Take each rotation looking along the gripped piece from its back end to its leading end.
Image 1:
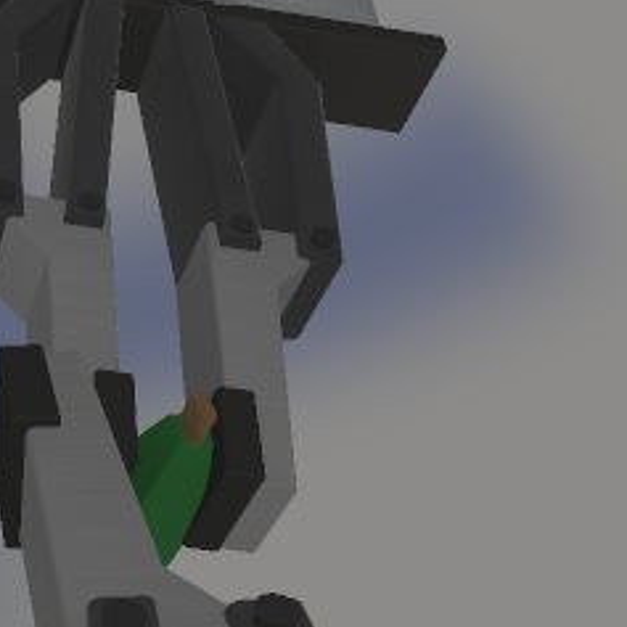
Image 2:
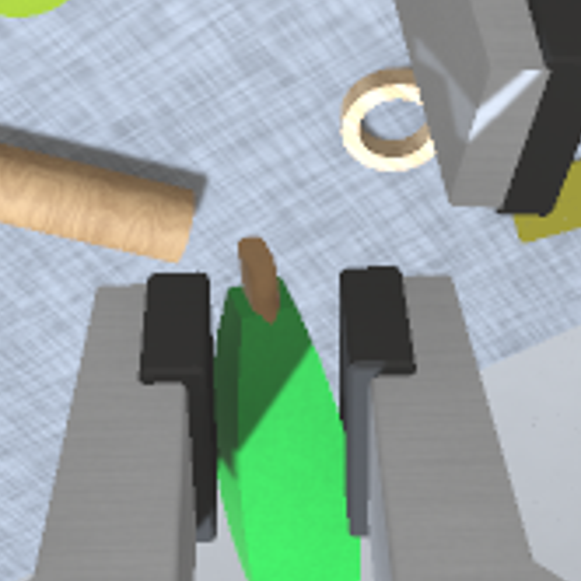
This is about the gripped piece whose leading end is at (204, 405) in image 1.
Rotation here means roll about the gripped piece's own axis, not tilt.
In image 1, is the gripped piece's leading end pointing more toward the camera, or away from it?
Toward
